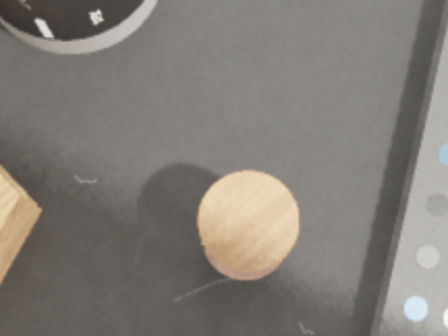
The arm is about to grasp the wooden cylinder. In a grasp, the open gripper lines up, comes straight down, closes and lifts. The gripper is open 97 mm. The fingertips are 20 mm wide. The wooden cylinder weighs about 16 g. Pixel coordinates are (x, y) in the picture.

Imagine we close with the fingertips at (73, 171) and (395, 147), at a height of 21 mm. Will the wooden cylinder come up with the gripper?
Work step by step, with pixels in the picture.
Way in: clear.
The fingers overlap it by 25 mm from their tips.
They only catch its edge, so the first finger pushes it aside.
Answer: No
